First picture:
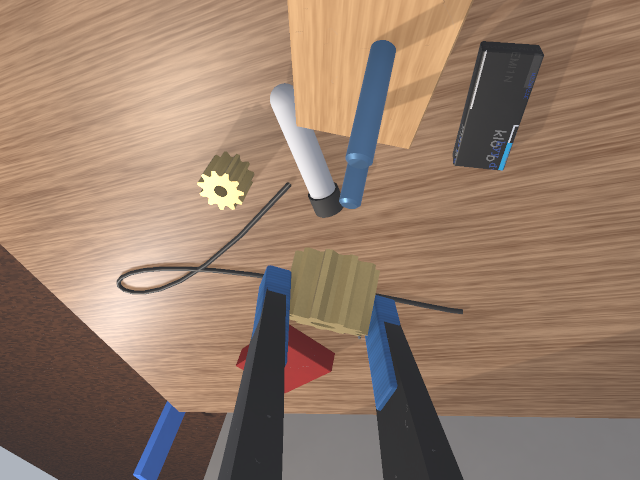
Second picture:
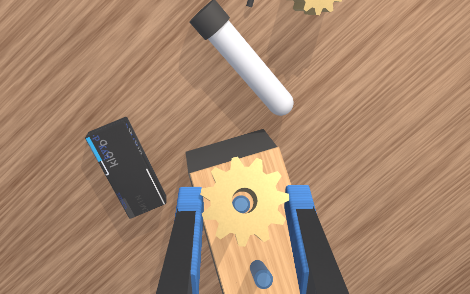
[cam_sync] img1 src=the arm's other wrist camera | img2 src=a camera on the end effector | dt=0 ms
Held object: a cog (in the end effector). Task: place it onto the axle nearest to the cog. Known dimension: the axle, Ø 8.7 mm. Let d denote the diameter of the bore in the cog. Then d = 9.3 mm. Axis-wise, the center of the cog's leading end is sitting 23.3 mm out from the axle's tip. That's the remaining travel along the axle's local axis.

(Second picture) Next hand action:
It's lined up and straight, so push it straight on.
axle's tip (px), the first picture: (349, 205)
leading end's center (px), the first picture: (337, 262)
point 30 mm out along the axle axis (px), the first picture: (333, 279)
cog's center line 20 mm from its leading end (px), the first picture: (325, 314)
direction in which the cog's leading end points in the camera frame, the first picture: [0.22, -0.93, 0.28]
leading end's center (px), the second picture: (242, 202)
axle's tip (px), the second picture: (241, 204)
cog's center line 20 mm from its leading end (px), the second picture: (244, 200)
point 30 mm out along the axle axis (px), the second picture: (243, 202)
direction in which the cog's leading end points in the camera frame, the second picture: [-0.02, 0.16, 0.99]
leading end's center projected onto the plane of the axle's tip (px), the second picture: (240, 204)
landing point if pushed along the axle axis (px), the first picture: (349, 206)
